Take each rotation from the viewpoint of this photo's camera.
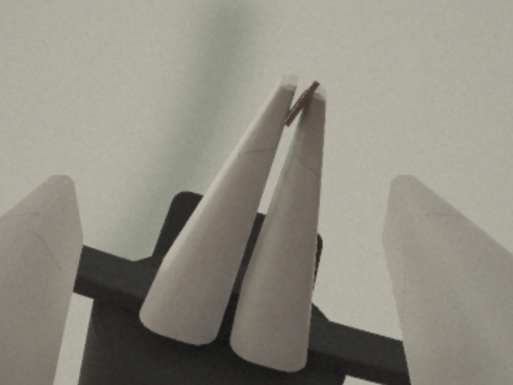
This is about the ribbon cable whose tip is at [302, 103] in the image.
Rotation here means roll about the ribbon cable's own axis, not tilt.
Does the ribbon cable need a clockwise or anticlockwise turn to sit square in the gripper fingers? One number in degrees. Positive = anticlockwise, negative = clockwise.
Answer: 18.7
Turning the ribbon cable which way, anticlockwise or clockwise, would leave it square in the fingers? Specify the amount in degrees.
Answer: 18.7° anticlockwise
